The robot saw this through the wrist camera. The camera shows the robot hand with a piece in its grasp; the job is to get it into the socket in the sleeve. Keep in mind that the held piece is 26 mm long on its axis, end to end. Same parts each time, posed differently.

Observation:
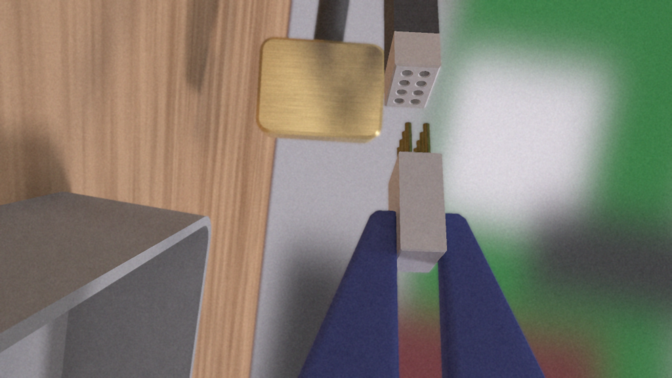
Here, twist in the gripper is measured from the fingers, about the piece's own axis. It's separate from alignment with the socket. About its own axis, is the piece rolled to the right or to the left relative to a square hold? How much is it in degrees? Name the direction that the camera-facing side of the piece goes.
0°

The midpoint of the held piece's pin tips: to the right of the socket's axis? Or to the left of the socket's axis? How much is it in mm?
0.0 mm

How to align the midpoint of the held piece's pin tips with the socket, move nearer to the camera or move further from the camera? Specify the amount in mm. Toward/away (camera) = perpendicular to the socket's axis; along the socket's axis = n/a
0.0 mm
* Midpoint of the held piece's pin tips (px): (412, 136)
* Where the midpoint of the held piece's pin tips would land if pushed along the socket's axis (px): (411, 88)
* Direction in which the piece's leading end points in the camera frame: [0.03, -0.92, 0.38]

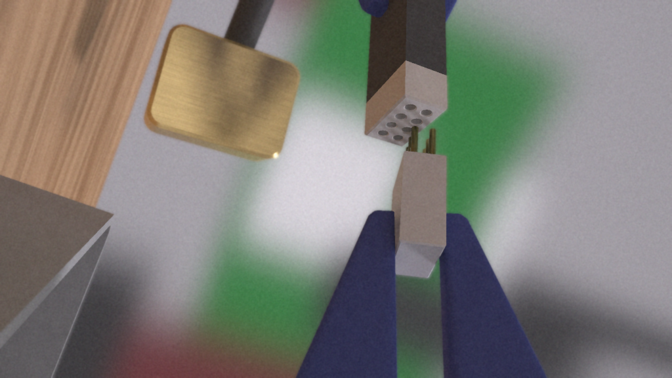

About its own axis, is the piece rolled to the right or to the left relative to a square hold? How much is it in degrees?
0°

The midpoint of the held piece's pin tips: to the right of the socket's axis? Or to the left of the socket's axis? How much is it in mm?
Right, 3.0 mm

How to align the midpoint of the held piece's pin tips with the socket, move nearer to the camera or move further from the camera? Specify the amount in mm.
Nearer, 6.7 mm
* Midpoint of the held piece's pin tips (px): (419, 144)
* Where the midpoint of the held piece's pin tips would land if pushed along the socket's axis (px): (419, 141)
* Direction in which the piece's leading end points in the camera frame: [0.10, -0.86, 0.50]

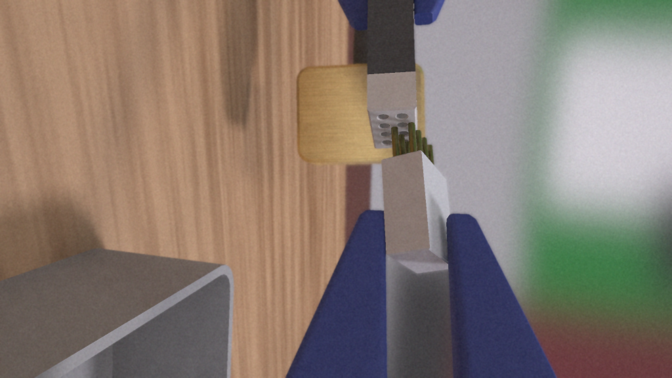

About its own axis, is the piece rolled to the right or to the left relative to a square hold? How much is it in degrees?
Left, 30°

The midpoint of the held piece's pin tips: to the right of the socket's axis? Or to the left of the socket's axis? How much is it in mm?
Right, 3.6 mm

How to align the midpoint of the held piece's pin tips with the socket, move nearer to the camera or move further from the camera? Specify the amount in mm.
Nearer, 2.5 mm
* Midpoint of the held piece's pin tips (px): (412, 137)
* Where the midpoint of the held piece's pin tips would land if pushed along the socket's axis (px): (412, 135)
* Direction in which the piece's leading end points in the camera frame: [-0.02, -0.92, 0.39]

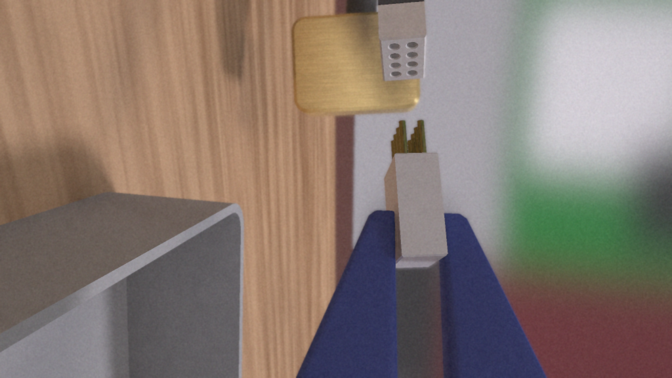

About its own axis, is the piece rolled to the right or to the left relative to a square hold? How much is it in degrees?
0°

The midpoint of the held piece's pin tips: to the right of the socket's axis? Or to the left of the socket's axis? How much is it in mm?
Left, 0.1 mm

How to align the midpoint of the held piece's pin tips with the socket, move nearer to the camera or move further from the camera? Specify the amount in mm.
Nearer, 0.3 mm
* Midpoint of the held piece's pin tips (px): (406, 131)
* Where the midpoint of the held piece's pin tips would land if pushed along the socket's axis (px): (403, 61)
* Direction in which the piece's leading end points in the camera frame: [-0.04, -0.96, 0.27]

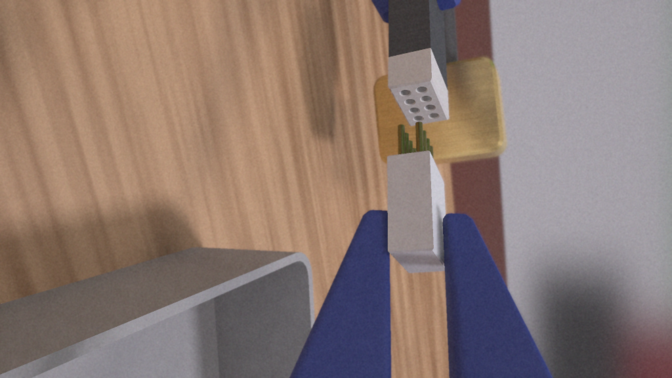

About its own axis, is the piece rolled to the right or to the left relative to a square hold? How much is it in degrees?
Left, 23°

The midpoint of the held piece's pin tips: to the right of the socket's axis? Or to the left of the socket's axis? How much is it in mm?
Left, 1.0 mm

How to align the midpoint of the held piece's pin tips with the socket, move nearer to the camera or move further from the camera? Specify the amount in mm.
Further, 4.6 mm
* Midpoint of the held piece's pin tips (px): (415, 136)
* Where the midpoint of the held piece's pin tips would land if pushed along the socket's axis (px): (414, 93)
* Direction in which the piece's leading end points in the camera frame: [0.03, -0.92, 0.38]

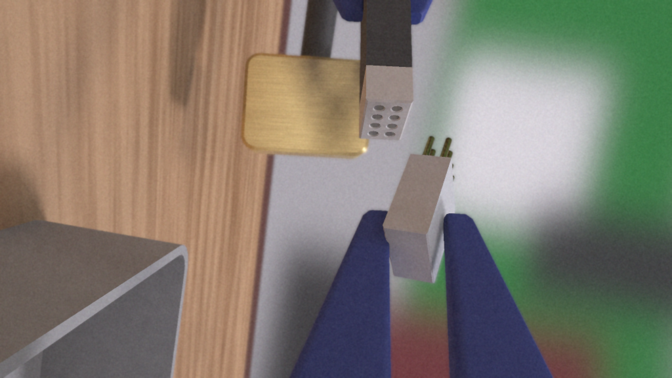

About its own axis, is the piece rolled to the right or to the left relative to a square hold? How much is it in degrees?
Left, 15°

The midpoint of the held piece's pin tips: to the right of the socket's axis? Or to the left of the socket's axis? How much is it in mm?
Right, 11.5 mm

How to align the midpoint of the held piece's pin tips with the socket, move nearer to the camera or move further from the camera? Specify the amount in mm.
Nearer, 5.9 mm
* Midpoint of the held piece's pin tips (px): (441, 158)
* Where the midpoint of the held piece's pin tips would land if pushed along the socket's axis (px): (440, 133)
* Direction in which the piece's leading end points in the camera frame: [0.34, -0.72, 0.61]
